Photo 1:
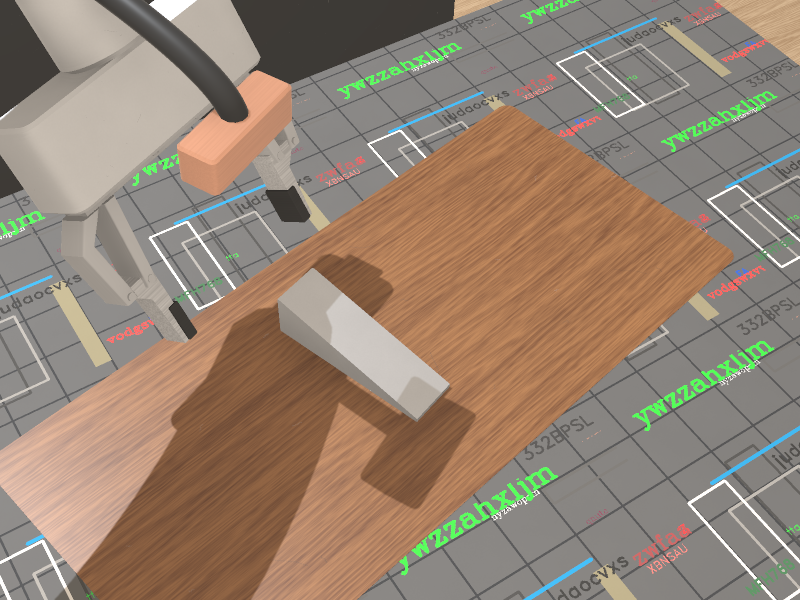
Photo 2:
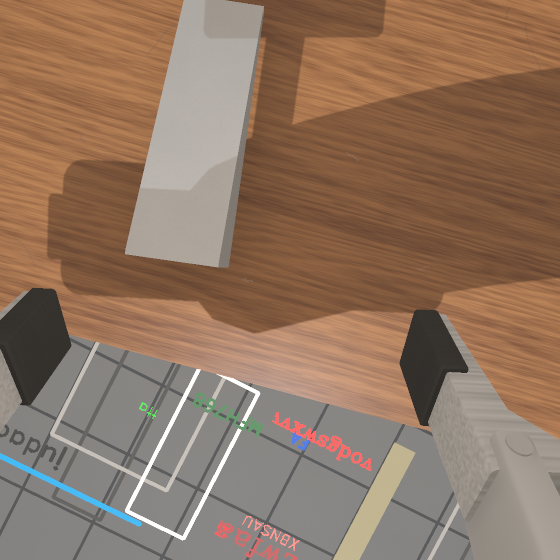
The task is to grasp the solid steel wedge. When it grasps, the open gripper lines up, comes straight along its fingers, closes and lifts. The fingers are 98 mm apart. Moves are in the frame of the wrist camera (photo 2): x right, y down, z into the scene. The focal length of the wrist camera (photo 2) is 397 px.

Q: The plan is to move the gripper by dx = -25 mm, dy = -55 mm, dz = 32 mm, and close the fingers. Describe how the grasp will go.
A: It's held firmly, and lifts cleanly.
